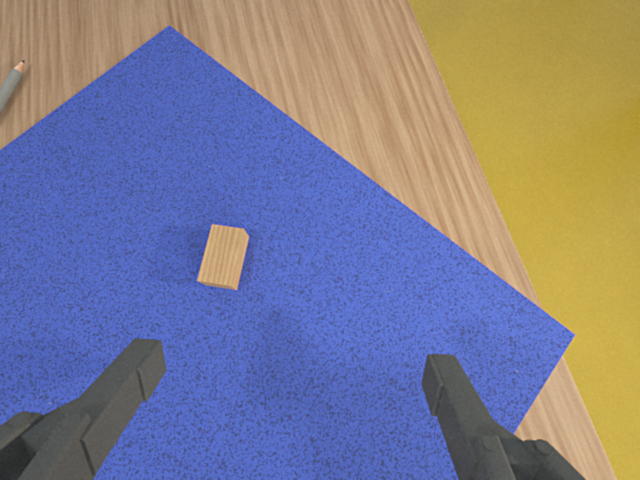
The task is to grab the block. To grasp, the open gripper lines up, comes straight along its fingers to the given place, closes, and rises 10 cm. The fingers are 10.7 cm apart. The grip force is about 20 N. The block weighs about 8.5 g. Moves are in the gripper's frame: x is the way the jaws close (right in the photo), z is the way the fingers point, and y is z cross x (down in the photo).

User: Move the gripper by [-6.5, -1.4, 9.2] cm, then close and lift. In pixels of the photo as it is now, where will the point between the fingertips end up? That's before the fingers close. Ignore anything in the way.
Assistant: [209, 238]

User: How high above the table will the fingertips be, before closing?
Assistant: 1.8 cm

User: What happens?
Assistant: It's held firmly, and lifts cleanly.
